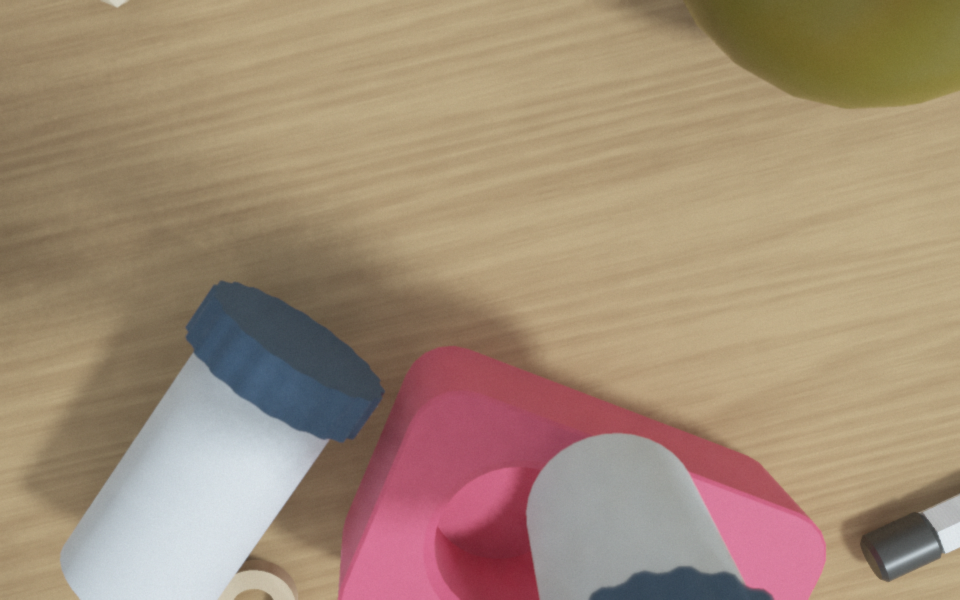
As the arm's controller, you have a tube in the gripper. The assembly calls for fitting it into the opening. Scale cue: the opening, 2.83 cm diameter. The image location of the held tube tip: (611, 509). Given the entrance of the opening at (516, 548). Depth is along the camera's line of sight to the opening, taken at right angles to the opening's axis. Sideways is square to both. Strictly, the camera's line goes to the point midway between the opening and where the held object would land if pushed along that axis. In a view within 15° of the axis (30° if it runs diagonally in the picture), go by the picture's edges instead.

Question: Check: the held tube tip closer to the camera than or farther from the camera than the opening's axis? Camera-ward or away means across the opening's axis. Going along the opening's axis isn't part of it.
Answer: closer
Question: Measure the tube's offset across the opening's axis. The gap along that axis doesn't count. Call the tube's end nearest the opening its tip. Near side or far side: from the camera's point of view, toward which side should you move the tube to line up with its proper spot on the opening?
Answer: Far side
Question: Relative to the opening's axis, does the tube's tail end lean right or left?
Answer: left
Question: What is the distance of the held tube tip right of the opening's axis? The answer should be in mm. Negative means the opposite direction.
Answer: 17.0
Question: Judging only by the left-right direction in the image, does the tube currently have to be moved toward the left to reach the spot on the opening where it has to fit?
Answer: Yes
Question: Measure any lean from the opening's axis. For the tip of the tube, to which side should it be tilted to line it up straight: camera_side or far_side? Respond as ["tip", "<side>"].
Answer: ["tip", "far_side"]
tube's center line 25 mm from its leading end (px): (639, 593)
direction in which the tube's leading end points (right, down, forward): [-0.04, -0.29, 0.96]
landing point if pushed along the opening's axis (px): (599, 485)
